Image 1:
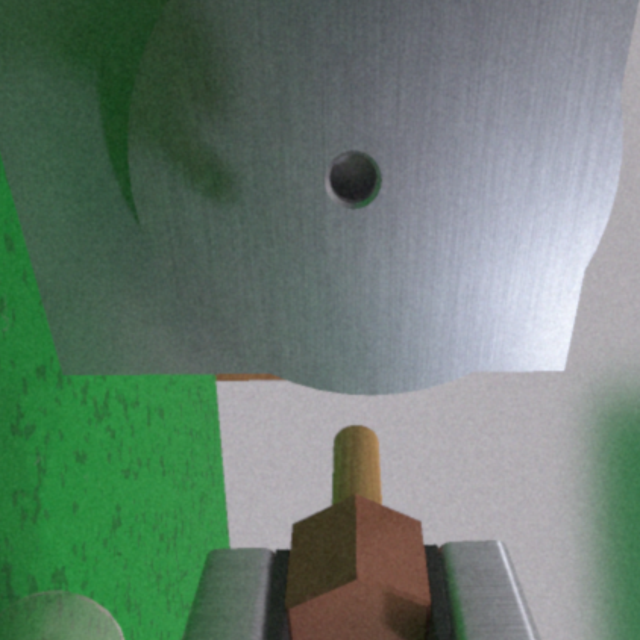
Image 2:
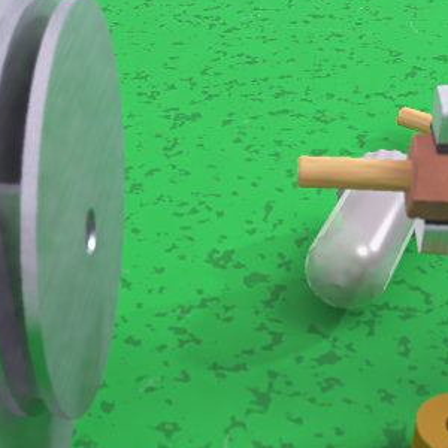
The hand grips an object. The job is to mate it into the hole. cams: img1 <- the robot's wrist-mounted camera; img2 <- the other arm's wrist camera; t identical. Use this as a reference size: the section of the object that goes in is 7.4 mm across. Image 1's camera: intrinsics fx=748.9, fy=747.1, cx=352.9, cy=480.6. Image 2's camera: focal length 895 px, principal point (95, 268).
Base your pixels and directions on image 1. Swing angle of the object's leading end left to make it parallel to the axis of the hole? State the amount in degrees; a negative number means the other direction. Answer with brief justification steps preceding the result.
Leading end at (356, 441)
30 mm back along its center line: (357, 572)
If it were straight, that would be at (360, 575)
The difference has a component of 2.9 px left
At about 7.62 px/mm, that's 2.9 / 7.62 = 0.4 mm
Its rear end leans asin(0.4 / 30) = 1° that way, so its leading end points right
Answer: 1
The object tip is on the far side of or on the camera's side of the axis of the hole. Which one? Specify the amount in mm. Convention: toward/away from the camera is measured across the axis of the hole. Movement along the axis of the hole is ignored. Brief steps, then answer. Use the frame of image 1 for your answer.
Image 1: leading end at (356, 441), hole at (353, 180)
Image 2: leading end at (297, 171), hole at (90, 230)
Let g be the gap along the axis, d the offset away from image 1's camera, and s the offset to the right in image 1
s ≈ -1.5 mm
In image 1 it looks 39.4 mm out along the axis: 0.29 g + 0.96 d + 0.02 s = 39.4
In image 2 it looks 48.4 mm out along the axis: 0.98 g + 0.16 d - 0.12 s = 48.4
Solving: g = 44.7 mm, d = 27.6 mm
Answer: Far side, 27.6 mm
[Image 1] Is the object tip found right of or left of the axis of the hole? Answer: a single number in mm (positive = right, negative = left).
-1.5
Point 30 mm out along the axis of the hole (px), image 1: (356, 241)
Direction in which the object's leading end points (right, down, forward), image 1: [0.00, -0.61, 0.79]
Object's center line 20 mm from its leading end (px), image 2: (385, 175)
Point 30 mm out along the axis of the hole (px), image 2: (227, 235)
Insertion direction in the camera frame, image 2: [-0.98, -0.04, 0.19]
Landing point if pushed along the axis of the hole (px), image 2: (111, 168)
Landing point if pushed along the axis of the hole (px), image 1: (351, 316)
